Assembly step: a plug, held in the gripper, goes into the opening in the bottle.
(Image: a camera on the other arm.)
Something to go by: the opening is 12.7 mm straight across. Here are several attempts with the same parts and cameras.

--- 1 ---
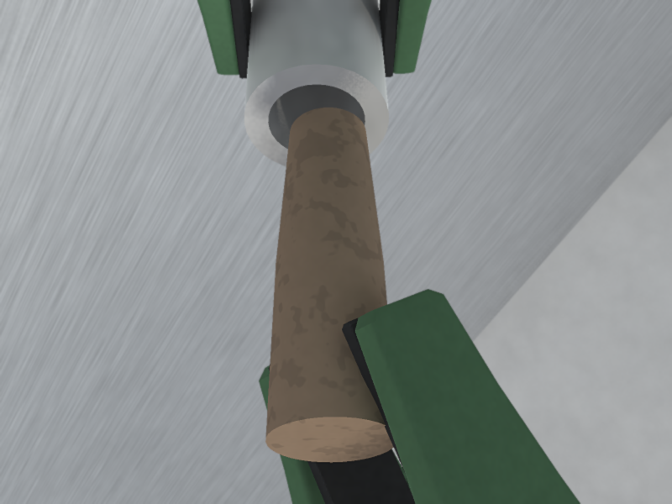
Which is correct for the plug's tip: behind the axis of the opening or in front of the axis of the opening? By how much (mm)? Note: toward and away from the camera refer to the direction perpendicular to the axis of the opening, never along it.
1 mm behind
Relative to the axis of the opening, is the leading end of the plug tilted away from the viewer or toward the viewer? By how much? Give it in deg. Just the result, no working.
2.9° toward
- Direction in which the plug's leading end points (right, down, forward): [-0.02, -0.83, 0.55]

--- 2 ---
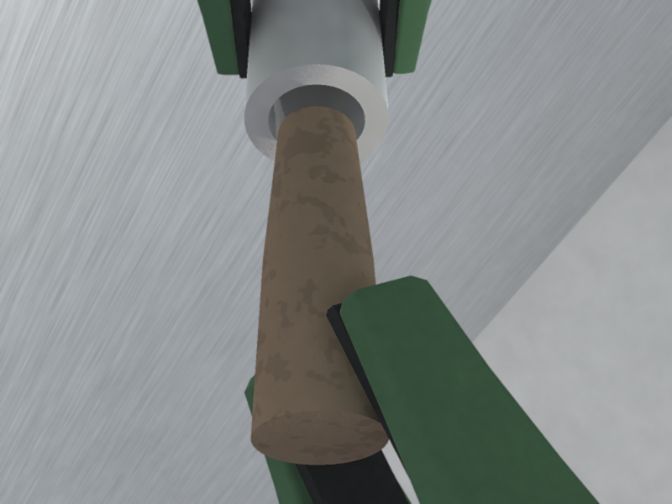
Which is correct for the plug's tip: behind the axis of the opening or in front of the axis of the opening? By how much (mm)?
0 mm
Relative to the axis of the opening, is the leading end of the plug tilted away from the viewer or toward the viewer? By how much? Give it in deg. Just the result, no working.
0.0°
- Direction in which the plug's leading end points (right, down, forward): [-0.02, -0.80, 0.60]

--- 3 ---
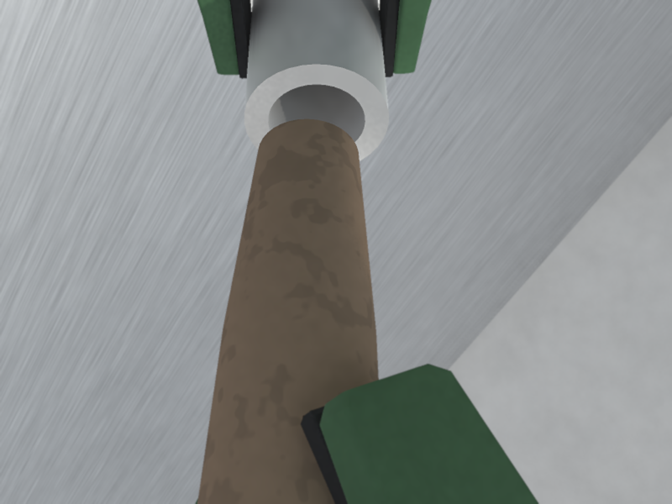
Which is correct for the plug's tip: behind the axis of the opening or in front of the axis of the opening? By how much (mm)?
14 mm in front
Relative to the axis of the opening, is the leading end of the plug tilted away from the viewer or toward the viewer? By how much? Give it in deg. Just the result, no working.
1.4° away
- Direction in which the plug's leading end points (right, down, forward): [0.01, -0.79, 0.62]
